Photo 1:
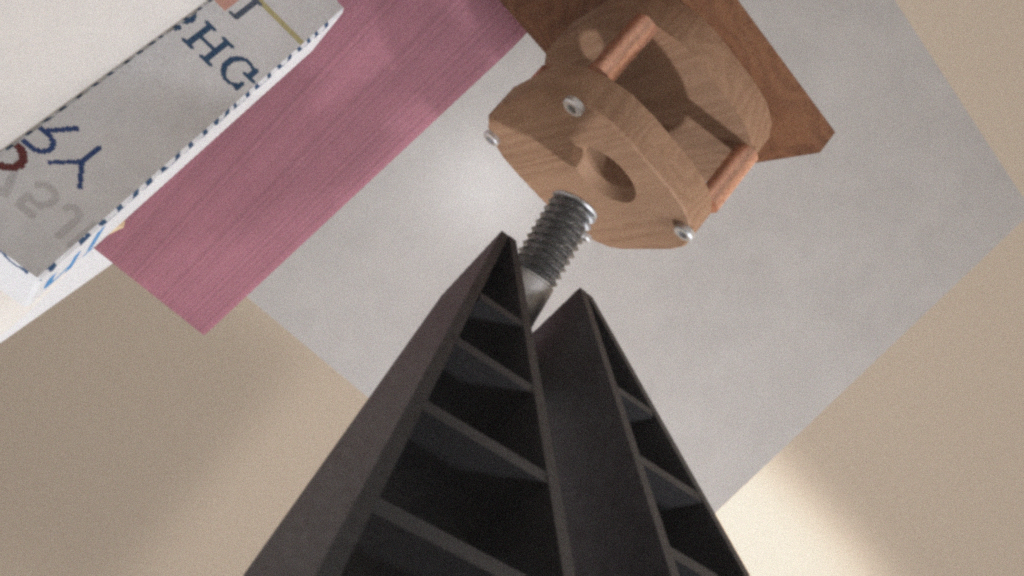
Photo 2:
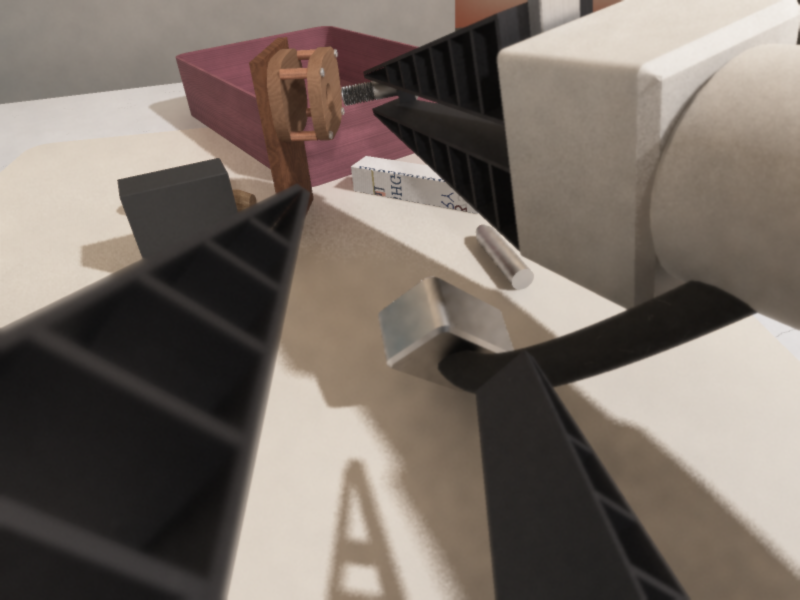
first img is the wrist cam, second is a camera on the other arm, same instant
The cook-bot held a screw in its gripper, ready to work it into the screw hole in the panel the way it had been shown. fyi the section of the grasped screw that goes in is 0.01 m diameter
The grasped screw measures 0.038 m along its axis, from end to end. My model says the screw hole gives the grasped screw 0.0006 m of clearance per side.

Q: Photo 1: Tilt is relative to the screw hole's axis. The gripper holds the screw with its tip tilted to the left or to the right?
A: The tip is tilted to the left.
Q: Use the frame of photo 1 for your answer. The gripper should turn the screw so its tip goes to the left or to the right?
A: So the tip goes to the right.
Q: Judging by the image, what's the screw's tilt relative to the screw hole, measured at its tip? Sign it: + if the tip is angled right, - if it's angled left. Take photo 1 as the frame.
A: -8°
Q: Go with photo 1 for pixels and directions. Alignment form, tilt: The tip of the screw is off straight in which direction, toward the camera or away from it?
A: The tip is off straight by 3° toward the camera.
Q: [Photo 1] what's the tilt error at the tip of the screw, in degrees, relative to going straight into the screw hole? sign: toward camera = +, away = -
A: +3°
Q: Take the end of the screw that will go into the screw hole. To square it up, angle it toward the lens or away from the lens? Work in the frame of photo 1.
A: Away from the lens
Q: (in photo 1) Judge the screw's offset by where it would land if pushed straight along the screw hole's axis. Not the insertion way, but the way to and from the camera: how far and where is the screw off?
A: 1.7 mm too far from the camera
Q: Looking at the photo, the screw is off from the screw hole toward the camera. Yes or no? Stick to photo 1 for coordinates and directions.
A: No
